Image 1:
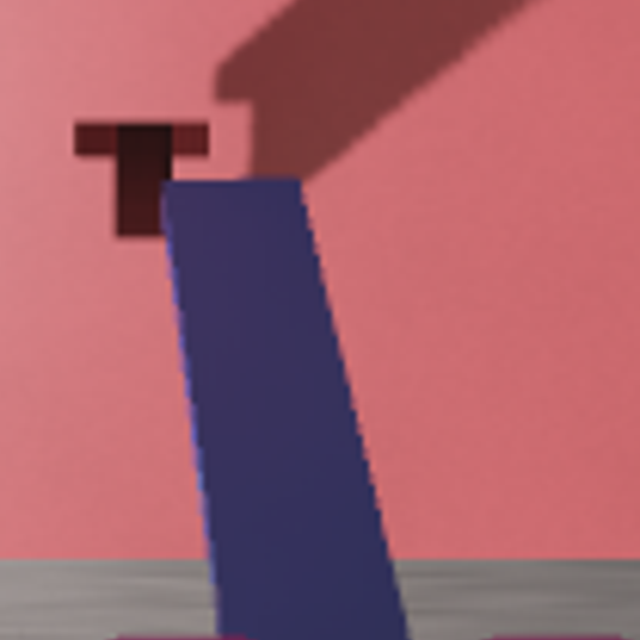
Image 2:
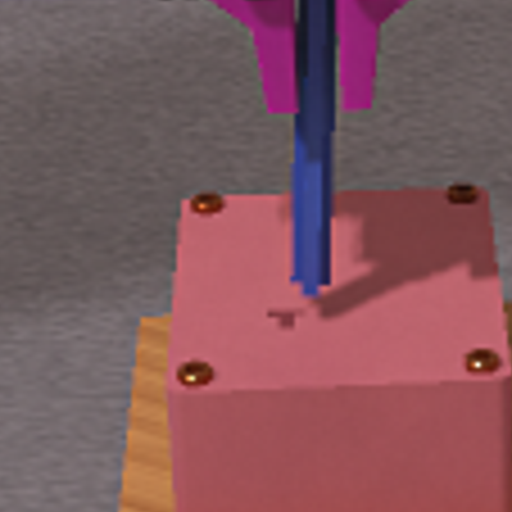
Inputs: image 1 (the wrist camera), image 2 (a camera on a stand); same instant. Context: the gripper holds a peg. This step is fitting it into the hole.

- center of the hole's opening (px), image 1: [142, 181]
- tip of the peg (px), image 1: [229, 237]
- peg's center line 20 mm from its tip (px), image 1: [269, 457]
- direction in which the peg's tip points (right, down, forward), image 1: [-0.06, -0.51, 0.86]
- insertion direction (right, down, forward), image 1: [0.00, -0.51, 0.86]
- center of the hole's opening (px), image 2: [286, 319]
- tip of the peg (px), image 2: [310, 288]
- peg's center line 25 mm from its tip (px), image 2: [313, 171]
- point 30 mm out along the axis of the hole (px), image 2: [279, 179]
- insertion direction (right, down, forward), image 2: [0.01, 0.90, 0.44]
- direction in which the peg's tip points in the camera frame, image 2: [-0.06, 0.90, 0.44]
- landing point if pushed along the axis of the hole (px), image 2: [312, 318]
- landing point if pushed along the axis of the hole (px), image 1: [226, 179]

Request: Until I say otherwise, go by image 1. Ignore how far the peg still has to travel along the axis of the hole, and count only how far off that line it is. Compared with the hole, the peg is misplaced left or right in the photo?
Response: Right

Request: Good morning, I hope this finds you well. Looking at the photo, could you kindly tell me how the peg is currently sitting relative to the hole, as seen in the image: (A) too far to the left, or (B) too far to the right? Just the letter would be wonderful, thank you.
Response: B

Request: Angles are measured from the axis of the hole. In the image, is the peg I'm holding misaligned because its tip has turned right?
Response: No

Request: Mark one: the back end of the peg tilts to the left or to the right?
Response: right

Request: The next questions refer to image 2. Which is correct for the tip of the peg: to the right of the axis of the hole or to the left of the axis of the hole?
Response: right
